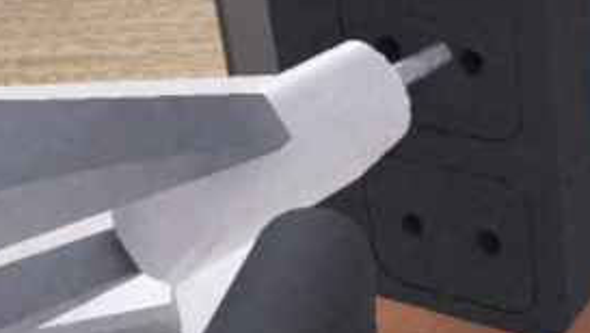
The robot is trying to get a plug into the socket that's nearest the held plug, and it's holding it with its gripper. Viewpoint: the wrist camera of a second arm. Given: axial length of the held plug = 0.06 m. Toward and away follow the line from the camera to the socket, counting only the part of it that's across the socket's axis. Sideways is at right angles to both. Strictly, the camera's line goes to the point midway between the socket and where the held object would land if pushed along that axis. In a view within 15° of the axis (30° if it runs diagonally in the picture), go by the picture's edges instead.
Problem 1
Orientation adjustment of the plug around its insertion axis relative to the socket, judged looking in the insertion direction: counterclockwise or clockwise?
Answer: clockwise
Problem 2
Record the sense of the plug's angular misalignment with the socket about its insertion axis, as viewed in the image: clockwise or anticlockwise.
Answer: anticlockwise
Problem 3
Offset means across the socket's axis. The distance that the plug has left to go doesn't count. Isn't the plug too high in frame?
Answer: No
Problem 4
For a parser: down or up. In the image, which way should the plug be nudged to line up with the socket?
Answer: up
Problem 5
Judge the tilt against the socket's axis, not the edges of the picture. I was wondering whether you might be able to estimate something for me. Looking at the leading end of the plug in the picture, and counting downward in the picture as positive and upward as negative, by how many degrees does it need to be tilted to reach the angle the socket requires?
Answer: -7°
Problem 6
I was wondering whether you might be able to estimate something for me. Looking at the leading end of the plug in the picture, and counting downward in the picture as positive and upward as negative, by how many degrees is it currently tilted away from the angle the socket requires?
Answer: +7°
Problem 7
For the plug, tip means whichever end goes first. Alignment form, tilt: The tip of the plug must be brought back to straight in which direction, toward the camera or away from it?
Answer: The tip must be brought back 8° away from the camera.
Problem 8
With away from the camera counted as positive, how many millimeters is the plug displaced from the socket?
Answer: -0.8 mm
